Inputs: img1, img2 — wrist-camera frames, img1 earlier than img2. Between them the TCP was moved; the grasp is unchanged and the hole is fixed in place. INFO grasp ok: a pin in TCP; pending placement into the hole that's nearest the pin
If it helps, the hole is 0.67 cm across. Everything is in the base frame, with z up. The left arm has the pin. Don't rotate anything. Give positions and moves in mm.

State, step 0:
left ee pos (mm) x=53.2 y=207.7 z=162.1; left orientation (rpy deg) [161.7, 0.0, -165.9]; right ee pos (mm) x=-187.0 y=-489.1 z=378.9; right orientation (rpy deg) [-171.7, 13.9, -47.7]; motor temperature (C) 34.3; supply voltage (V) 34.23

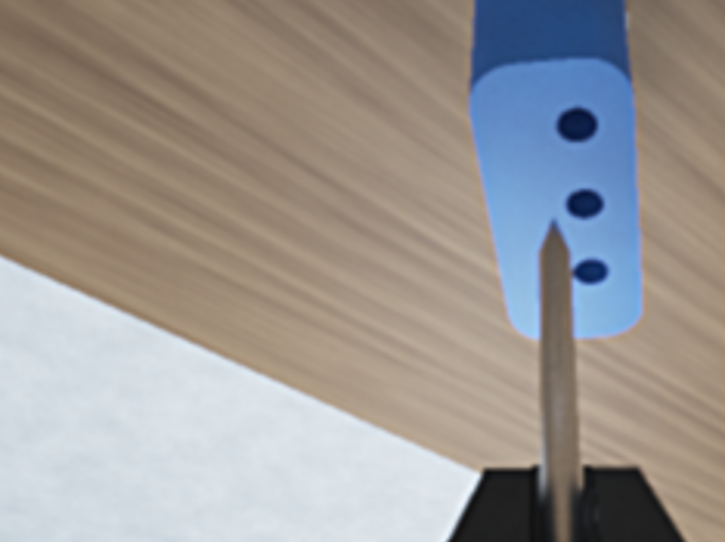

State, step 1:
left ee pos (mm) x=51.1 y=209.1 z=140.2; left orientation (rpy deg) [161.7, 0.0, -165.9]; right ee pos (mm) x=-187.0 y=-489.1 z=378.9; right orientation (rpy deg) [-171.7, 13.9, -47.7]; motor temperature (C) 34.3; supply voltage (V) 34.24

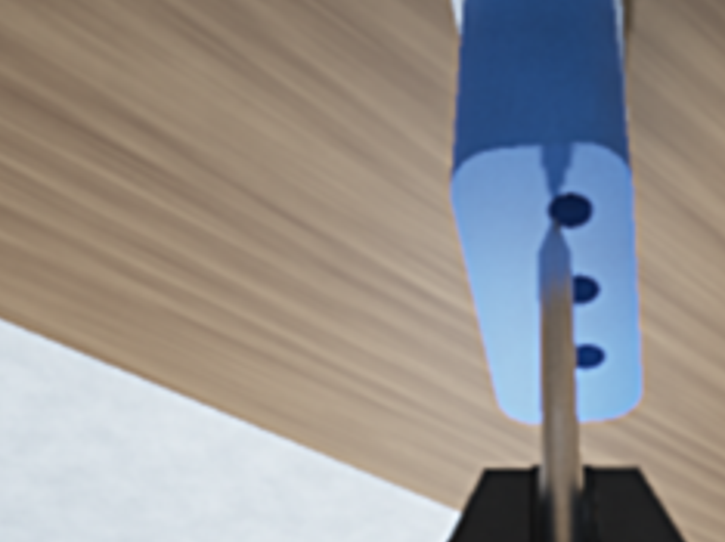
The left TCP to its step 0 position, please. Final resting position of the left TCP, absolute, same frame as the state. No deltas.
x=53.2 y=207.7 z=162.1
